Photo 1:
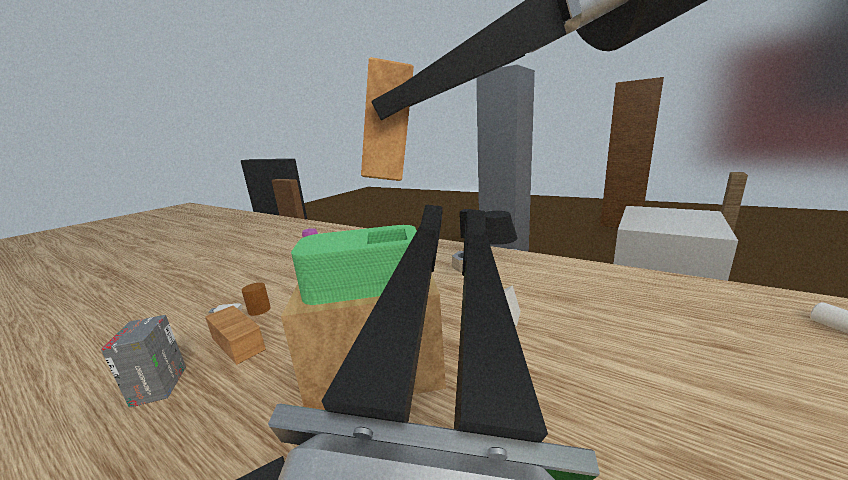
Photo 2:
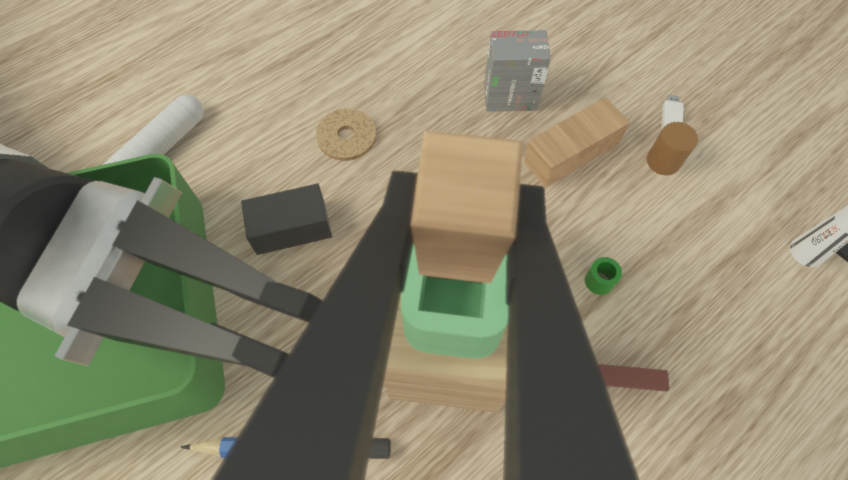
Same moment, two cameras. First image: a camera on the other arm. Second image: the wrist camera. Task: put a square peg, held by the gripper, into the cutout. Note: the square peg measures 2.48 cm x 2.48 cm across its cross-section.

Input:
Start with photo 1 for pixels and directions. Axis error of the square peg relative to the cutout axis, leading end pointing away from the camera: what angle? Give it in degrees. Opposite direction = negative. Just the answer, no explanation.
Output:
-1

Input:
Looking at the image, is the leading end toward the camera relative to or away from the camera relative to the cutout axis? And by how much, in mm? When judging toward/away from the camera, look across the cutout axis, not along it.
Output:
0.1 mm away

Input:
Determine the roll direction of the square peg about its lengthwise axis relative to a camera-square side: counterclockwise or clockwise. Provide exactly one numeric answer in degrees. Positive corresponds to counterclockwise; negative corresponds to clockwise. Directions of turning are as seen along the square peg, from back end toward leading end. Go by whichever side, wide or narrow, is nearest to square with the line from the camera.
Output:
1

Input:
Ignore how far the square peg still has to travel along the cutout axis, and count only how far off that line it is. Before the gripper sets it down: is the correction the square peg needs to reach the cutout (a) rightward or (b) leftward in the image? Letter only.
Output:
b

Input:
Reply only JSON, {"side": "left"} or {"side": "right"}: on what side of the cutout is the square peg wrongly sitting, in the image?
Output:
{"side": "right"}

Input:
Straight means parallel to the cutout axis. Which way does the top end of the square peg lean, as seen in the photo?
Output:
Right
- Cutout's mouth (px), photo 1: (386, 235)
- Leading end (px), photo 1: (381, 176)
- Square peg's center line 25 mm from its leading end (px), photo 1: (384, 136)
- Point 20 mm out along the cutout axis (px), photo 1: (383, 207)
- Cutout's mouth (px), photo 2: (453, 284)
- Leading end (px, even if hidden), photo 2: (458, 244)
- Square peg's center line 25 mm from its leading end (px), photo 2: (461, 225)
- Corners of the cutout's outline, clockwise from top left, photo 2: (426, 251), (488, 258), (483, 318), (417, 310)
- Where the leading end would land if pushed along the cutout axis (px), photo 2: (453, 286)
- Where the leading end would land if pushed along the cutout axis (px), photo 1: (388, 235)
